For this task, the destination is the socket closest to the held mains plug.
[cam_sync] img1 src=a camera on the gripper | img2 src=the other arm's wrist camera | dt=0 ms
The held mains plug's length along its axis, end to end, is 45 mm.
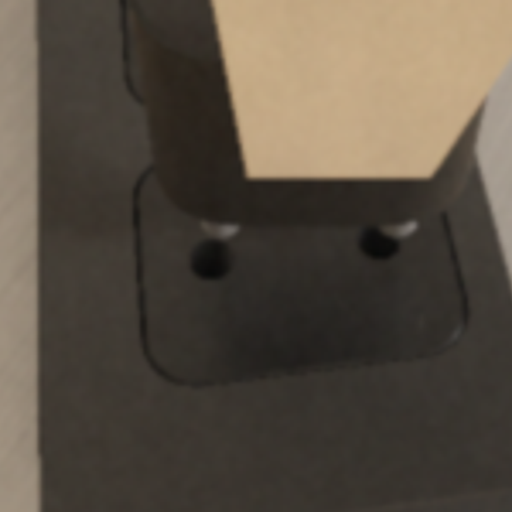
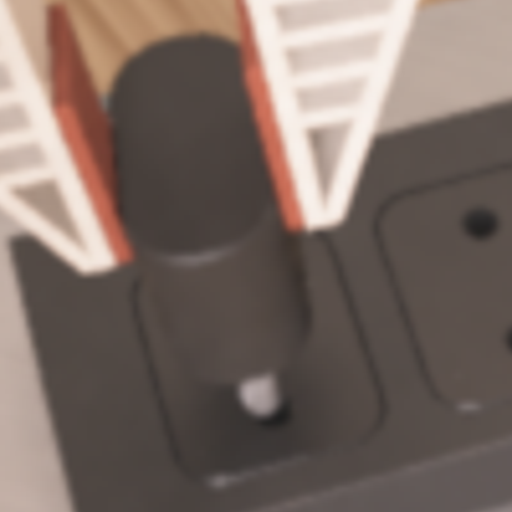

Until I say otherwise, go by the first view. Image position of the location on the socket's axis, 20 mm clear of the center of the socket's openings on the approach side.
x=300, y=149
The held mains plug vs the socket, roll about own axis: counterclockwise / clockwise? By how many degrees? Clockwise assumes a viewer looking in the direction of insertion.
Clockwise, 7.6°
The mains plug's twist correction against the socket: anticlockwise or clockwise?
The twist correction is anticlockwise.
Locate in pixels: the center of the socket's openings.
x=295, y=249
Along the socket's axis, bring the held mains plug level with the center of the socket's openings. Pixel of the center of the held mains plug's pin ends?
x=307, y=247
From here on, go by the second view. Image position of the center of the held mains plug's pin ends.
x=254, y=336
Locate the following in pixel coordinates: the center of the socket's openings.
x=255, y=350
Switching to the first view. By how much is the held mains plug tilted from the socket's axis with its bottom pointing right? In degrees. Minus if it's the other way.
0.4
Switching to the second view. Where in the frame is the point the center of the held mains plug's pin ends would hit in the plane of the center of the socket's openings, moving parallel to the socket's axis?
x=259, y=358
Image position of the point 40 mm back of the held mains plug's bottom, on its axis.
x=197, y=165
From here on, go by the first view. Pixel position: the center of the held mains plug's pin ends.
x=308, y=220
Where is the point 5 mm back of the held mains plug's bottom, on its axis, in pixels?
x=309, y=198
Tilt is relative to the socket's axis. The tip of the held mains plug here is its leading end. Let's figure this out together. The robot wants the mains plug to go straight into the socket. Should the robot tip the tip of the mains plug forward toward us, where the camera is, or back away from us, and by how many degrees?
Forward toward us, 3.5 degrees.
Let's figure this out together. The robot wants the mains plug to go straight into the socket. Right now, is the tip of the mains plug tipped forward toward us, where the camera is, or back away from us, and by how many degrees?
Back away from us, 3.5 degrees.
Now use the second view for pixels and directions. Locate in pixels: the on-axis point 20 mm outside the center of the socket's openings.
x=239, y=272
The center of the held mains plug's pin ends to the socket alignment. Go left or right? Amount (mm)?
0 mm
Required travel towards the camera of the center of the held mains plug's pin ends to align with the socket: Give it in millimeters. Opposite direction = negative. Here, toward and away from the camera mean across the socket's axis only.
-1
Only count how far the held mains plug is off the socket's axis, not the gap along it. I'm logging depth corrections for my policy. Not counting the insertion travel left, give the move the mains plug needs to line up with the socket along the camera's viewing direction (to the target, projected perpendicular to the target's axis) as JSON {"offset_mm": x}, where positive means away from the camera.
{"offset_mm": 1}
